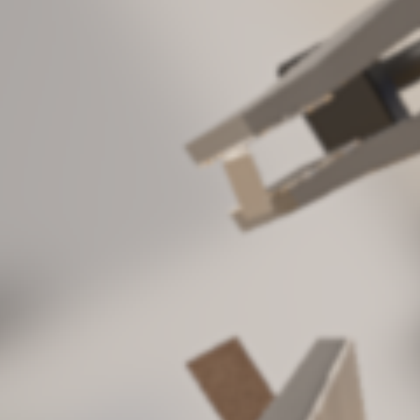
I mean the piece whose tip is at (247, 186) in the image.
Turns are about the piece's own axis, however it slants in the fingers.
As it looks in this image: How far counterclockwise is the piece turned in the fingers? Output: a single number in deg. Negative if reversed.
-11
